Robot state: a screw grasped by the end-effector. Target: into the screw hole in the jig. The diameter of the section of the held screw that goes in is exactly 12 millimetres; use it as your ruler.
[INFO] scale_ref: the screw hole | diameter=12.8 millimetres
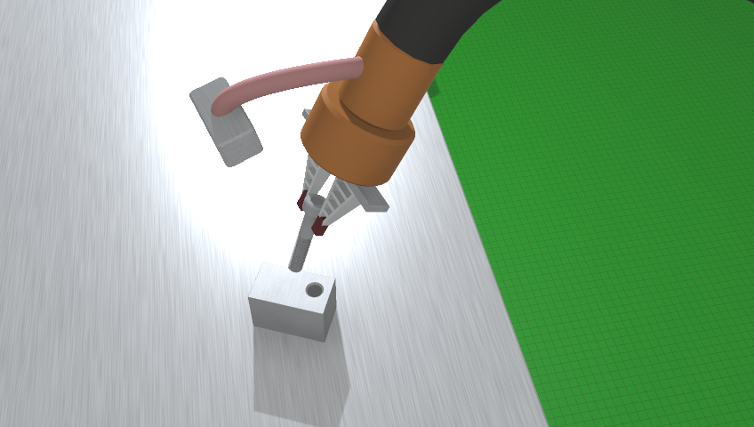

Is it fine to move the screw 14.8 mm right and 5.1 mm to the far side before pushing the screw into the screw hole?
No. Swing the screw's back end 17° left and 8° to the near side, pivoting on its tip. Then make that move, and guide it straight in.

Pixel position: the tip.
(294, 267)

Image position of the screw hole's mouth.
(314, 289)

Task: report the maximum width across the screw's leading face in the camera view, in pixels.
14

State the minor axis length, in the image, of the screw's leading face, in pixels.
10

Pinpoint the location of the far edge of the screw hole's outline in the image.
(314, 283)

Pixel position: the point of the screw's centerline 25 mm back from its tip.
(302, 245)

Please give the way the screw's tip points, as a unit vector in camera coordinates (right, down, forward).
[-0.29, 0.73, 0.61]

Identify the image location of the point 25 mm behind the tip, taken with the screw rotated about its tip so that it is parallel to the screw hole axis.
(292, 249)
